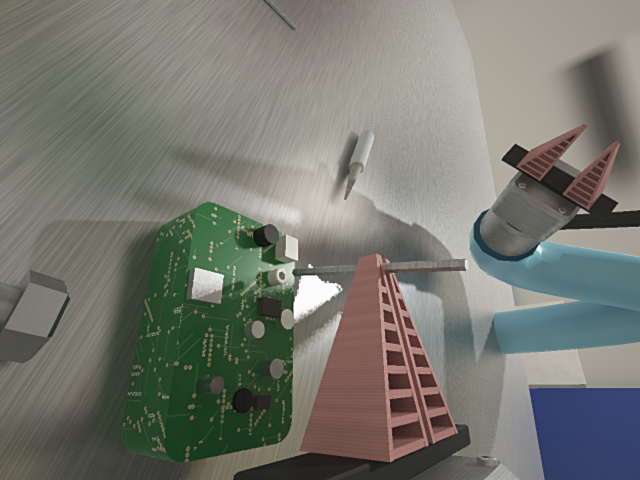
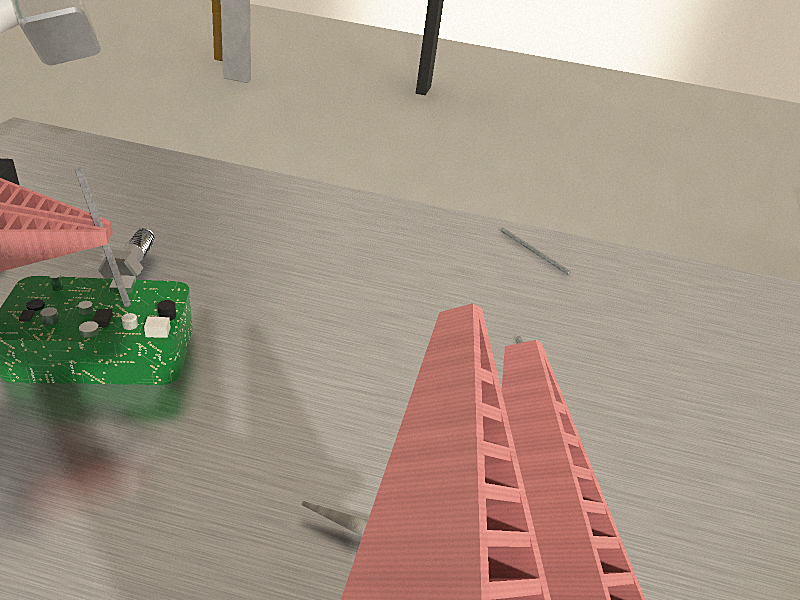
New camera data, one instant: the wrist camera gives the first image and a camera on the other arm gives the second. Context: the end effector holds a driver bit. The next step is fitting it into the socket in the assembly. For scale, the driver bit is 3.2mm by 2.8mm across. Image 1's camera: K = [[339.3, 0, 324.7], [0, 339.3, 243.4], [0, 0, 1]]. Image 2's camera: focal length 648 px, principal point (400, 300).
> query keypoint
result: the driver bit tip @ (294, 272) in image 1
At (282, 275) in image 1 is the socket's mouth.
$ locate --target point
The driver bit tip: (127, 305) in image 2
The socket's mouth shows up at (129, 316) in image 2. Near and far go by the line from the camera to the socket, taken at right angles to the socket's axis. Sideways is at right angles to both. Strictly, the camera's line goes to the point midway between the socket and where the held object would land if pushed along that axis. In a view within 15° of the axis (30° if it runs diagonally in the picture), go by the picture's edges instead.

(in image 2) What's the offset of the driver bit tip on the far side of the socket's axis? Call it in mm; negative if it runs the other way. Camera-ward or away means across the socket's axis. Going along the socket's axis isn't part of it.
0.0
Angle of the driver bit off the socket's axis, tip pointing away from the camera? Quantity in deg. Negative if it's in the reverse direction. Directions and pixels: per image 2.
-6
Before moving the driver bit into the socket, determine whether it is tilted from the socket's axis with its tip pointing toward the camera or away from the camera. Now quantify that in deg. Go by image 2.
6° toward
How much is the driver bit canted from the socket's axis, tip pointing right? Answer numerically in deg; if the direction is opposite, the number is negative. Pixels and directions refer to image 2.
9
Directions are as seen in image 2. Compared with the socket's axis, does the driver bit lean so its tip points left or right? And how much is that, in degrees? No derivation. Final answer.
9° right
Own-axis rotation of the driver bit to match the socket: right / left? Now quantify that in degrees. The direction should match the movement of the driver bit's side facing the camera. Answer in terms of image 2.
Unclear from this view: somewhere between 26° left and 16° right. I'd look again from closer, or from another side.
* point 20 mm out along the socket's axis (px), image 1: (322, 264)
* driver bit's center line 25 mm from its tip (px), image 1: (346, 269)
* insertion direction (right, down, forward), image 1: [-0.79, 0.24, 0.56]
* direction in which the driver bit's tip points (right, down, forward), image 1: [-0.75, 0.09, 0.66]
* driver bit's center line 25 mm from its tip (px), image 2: (109, 255)
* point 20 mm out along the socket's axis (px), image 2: (123, 279)
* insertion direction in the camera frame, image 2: [-0.12, 0.81, 0.57]
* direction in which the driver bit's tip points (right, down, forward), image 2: [0.07, 0.83, 0.55]
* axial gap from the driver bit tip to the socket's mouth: 6.6 mm
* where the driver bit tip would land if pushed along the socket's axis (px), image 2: (129, 316)
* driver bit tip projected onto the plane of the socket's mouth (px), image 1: (282, 275)
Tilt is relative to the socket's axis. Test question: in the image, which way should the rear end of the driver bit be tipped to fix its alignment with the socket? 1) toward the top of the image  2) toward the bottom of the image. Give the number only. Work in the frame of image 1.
1
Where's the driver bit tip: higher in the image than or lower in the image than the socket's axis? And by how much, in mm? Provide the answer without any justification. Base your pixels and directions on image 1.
0.0 mm
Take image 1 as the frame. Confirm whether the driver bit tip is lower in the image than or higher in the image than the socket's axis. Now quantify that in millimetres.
0.0 mm
